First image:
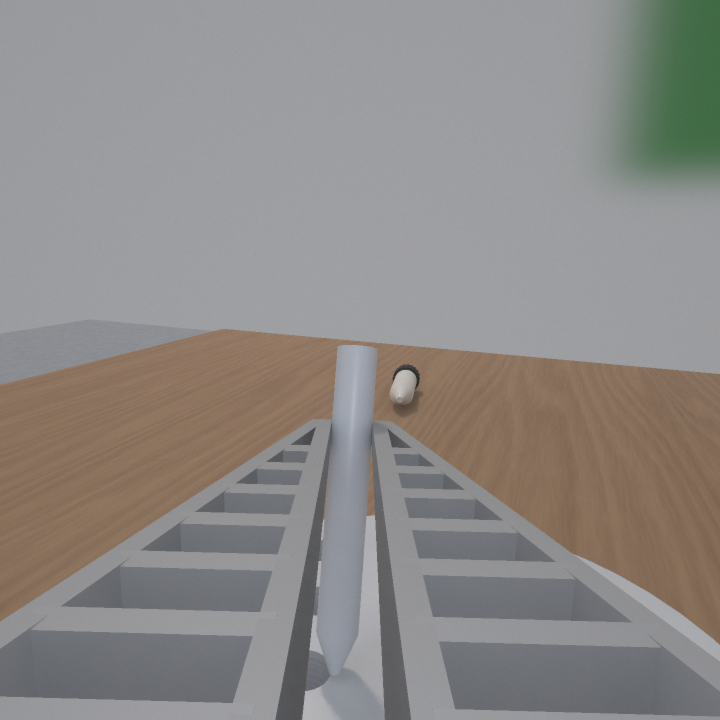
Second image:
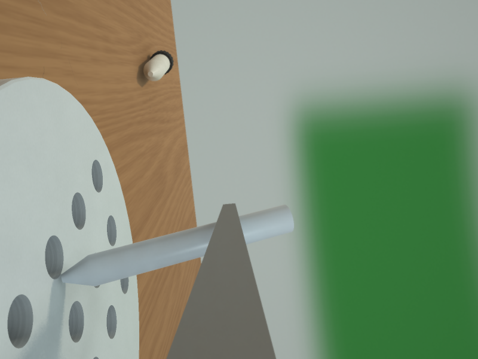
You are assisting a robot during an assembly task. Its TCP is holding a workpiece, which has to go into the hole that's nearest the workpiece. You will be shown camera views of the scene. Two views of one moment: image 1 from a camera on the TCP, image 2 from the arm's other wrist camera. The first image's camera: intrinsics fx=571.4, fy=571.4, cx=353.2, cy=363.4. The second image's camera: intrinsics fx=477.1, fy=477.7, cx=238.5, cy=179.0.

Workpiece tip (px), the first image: (334, 673)
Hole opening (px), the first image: (303, 669)
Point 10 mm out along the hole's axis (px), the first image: (303, 632)
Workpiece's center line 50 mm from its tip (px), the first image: (349, 458)
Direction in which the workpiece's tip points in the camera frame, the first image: [-0.07, 0.99, -0.12]
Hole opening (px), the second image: (54, 257)
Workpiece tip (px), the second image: (61, 278)
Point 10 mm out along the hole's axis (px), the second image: (86, 254)
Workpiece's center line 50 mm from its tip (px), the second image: (214, 237)
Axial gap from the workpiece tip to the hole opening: 0.0006 m
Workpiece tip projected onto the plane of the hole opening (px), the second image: (60, 278)
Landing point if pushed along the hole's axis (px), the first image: (334, 675)
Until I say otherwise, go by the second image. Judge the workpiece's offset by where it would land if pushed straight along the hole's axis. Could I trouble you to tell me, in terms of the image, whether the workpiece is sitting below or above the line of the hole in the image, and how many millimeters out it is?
Below, 6.7 mm
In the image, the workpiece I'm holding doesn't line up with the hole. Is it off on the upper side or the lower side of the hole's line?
lower
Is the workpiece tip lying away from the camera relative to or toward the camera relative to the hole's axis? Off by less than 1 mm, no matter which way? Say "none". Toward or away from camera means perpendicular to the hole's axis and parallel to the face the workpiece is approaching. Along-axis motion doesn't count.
Away
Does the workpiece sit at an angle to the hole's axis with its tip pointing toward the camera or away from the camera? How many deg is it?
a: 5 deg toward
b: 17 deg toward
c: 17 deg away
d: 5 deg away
b
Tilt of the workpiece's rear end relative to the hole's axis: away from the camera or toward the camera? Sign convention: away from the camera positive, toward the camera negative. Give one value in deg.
17
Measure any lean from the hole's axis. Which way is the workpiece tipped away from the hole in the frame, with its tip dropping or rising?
dropping
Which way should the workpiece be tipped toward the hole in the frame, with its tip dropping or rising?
rising
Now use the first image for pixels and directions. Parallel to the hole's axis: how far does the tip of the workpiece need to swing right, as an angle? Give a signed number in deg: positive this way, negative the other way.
4
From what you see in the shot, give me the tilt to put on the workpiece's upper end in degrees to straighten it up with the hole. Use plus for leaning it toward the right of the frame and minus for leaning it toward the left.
-4°
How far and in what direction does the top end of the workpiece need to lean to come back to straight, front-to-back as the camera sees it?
19° toward the camera
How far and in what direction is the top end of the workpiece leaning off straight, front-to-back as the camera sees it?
19° away from the camera
